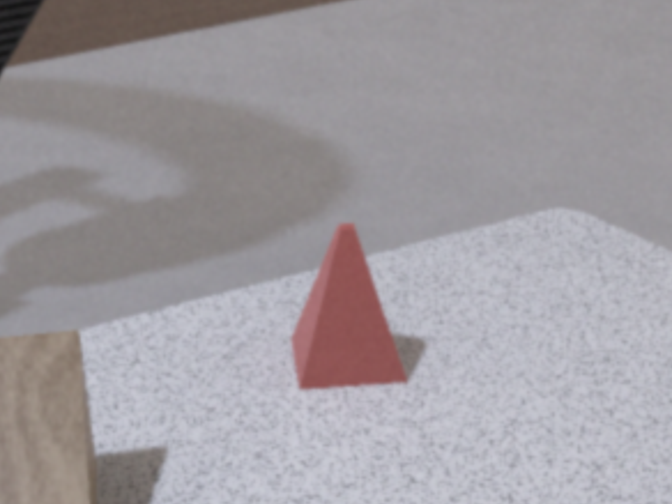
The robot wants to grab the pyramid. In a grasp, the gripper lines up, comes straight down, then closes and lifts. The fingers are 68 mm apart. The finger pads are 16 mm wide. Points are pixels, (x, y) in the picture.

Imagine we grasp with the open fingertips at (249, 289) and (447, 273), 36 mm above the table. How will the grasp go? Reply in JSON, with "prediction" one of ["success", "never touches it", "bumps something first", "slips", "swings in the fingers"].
{"prediction": "success"}
